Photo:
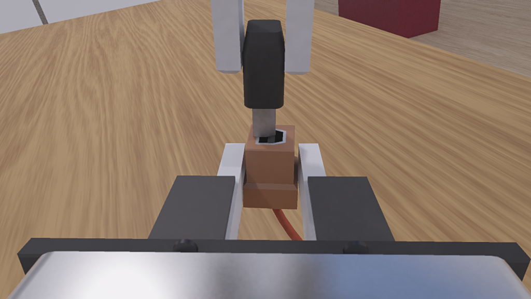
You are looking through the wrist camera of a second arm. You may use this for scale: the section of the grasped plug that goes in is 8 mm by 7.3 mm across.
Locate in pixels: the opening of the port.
(271, 136)
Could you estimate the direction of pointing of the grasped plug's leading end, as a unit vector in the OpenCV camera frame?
[0.00, 0.81, 0.59]
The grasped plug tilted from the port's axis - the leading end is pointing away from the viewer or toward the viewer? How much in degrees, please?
Away, 3 degrees
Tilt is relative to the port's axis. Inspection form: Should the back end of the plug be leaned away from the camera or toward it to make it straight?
The back end should be leaned 3° away from the camera.
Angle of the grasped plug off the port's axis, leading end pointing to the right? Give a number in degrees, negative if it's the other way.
-1
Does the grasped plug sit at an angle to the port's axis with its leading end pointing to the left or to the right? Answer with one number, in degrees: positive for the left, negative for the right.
1
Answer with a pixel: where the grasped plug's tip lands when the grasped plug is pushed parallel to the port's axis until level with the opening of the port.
(264, 131)
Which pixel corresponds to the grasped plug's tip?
(264, 130)
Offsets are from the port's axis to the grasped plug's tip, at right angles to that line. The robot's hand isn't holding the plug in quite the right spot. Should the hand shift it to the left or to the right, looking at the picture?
It should shift it to the right.
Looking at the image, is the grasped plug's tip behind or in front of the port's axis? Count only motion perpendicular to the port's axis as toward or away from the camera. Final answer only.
Behind
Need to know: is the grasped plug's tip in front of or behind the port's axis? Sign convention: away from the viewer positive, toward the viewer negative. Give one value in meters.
0.0031
